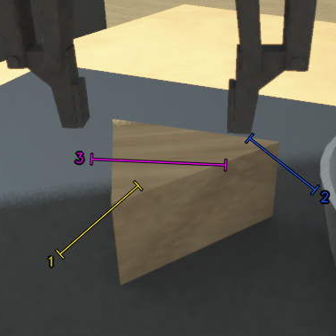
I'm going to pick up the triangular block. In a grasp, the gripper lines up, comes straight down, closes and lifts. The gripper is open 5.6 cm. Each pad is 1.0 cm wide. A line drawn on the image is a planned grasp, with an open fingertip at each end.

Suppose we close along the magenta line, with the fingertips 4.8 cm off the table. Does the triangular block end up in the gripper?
No
